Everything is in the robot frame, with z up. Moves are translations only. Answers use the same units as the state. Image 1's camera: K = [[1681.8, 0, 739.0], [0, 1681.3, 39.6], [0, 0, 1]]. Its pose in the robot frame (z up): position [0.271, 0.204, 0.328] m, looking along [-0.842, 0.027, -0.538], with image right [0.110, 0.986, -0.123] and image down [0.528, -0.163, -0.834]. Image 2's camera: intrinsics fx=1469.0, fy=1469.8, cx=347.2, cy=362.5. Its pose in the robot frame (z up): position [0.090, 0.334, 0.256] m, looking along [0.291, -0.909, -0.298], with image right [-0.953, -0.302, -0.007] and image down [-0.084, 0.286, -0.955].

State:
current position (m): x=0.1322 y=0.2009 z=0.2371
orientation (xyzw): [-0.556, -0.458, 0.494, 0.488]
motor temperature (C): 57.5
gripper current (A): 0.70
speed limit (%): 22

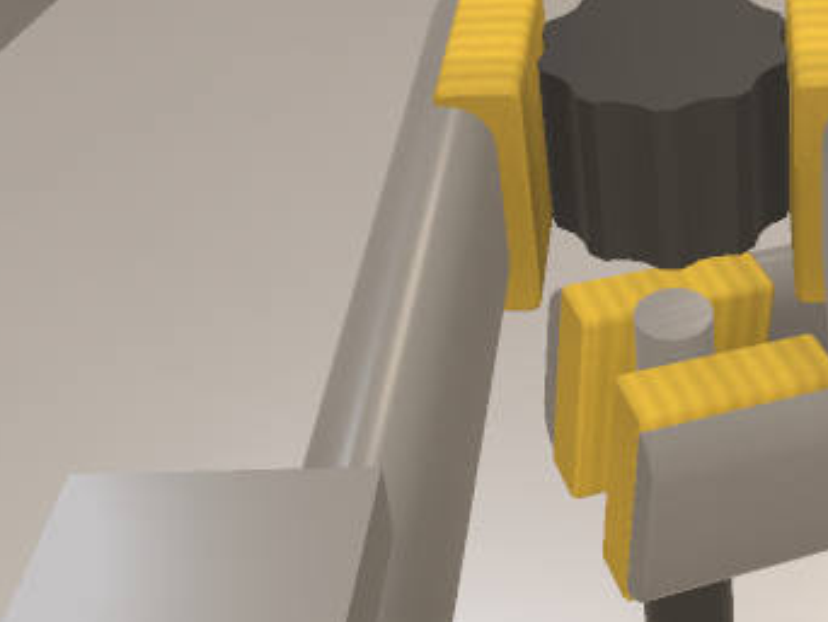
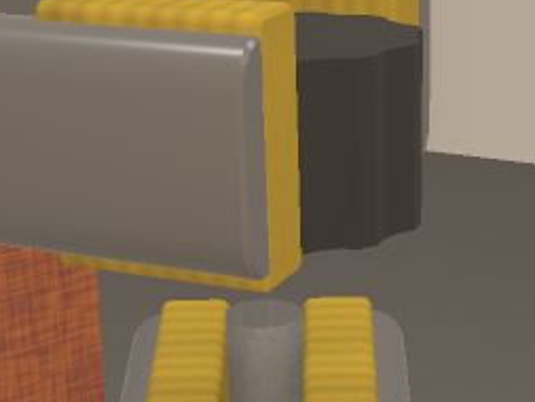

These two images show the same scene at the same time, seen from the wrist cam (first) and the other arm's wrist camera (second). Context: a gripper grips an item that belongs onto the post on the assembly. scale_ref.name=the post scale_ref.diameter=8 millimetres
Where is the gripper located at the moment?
x=0.1322 y=0.2009 z=0.2371
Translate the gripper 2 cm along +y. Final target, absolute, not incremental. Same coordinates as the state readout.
x=0.1322 y=0.2209 z=0.2371
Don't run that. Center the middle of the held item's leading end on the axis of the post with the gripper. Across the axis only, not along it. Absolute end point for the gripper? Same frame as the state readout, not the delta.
x=0.1370 y=0.2003 z=0.2373
